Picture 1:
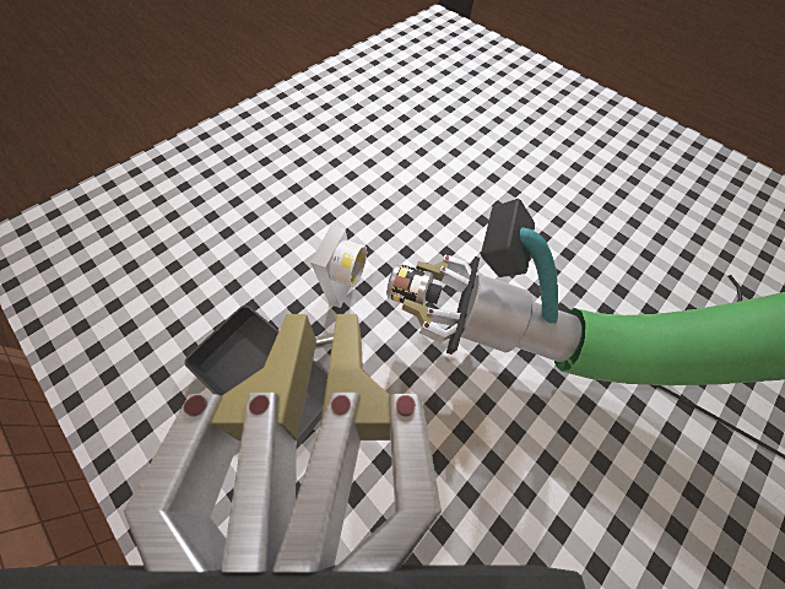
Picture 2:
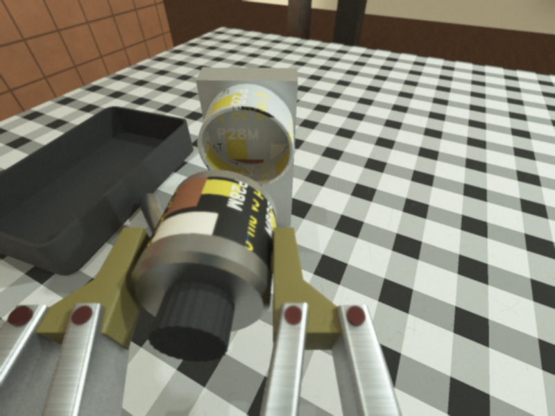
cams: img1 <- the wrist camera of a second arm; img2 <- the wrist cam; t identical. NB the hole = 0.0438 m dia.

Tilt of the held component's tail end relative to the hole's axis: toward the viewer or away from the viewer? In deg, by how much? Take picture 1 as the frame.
Toward, 5°
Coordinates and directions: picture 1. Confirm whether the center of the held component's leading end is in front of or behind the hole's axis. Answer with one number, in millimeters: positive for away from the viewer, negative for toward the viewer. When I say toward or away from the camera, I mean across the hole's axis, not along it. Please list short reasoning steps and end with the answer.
Picture 1: leading end at [392, 280], hole at [359, 266]
Picture 2: leading end at [225, 210], hole at [245, 151]
Let g be the gap along the axis, d the offset away from picture 1's camera, and s the offset downward in picture 1
s ≈ 3.0 mm
In picture 1 it looks 38.8 mm out along the axis: 0.97 g + 0.26 d = 38.8
In picture 2 it looks -3.8 mm across the axis (right is positive): 0.63 d - 0.78 s = -3.8
Solving: g = 40.6 mm, d = -2.3 mm
Answer: -2.3
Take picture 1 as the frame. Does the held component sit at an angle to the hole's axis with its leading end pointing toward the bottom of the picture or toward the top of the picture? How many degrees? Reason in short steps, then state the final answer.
Leading end at [392, 280]
50 mm back along its center line: [437, 294]
If it were straight, that would be at [437, 295]
The difference has a component of 0.8 px toward the top of the picture
At about 0.95 px/mm, that's 0.8 / 0.95 = 0.8 mm
Its tail end leans asin(0.8 / 50) = 1° that way, so its leading end points toward the bottom of the picture
Answer: Down, 1°
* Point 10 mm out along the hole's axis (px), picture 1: [367, 269]
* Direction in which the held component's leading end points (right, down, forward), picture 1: [-0.93, -0.30, 0.21]
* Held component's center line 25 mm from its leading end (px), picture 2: [211, 260]
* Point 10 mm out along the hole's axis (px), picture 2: [243, 164]
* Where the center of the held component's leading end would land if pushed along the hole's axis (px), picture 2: [238, 150]
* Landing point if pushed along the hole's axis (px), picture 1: [357, 269]
